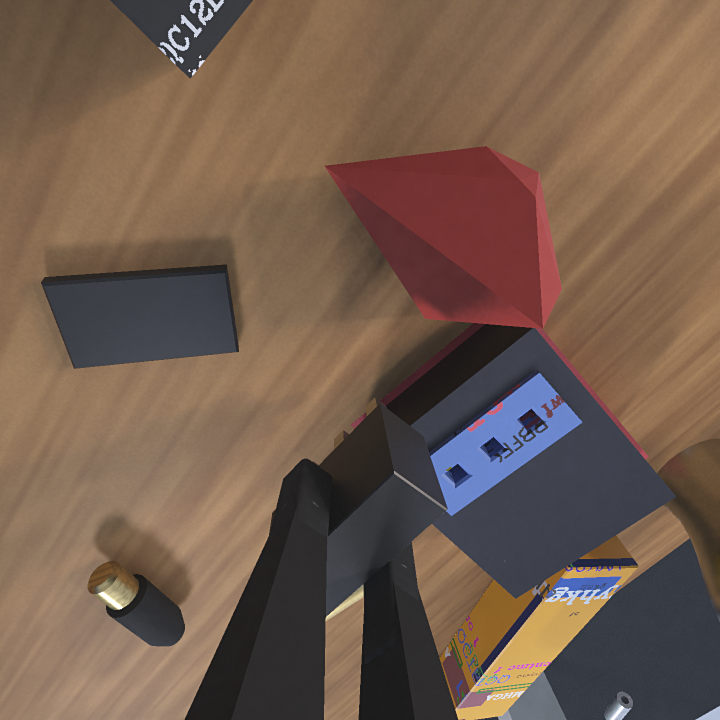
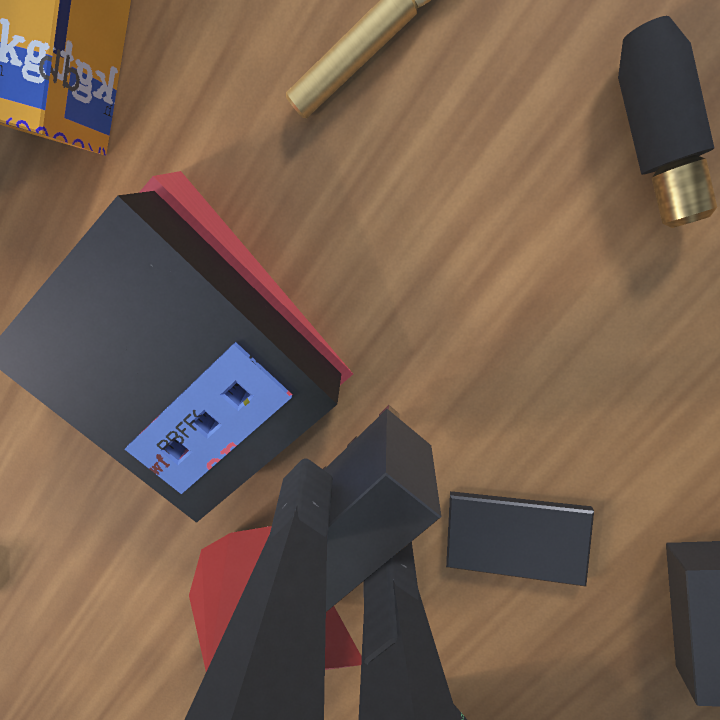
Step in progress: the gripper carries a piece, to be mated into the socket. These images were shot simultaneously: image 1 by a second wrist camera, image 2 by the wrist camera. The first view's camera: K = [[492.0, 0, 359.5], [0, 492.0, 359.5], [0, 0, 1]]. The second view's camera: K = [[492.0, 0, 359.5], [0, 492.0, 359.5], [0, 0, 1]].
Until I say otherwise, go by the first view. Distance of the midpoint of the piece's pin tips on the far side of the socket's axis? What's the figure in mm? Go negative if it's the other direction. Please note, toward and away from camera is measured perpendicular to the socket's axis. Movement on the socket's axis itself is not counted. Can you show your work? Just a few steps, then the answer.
The first view: leading end at [343, 438], socket at [492, 448]
The second view: leading end at [357, 444], socket at [205, 424]
Let g be the gap along the axis, d the offset away from the first view's camera, and s the offset to the right in the first view
s ≈ -36.4 mm
In the first view it looks -16.8 mm out along the axis: 0.59 g + 0.79 d + 0.18 s = -16.8
In the second view it looks -13.8 mm out along the axis: 0.56 g - 0.55 d + 0.62 s = -13.8
Solving: g = 1.7 mm, d = -14.2 mm
=> -14.2

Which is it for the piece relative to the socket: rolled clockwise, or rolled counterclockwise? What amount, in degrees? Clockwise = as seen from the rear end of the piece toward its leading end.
Counterclockwise, 6 degrees

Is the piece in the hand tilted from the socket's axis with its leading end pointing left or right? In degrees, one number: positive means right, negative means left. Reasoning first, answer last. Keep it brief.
Leading end at [343, 438]
30 mm back along its center line: [348, 520]
If it were straight, that would be at [342, 519]
The difference has a component of 5.5 px right
At about 5.01 px/mm, that's 5.5 / 5.01 = 1.1 mm
Its rear end leans asin(1.1 / 30) = 2° that way, so its leading end points left
=> -2

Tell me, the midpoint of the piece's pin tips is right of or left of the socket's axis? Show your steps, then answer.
Leading end at [343, 438], socket at [492, 448]
Gap along the axis ≈ 1.5 mm
Pushed straight in, it lands at [344, 435]
Its miss has a component of 141.3 px left
Scale that way ≈ 3.88 px/mm
Offset = 141.3 / 3.88 = 36.4 mm
=> Left

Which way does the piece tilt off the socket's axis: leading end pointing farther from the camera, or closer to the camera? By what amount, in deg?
Closer, 1 degree
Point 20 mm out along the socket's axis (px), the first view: [516, 498]
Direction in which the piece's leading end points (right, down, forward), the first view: [-0.06, -0.40, 0.92]
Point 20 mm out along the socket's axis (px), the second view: [177, 469]
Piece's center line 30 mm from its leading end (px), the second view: [347, 523]
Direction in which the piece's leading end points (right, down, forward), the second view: [0.06, -0.36, 0.93]
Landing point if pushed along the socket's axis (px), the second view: [357, 441]
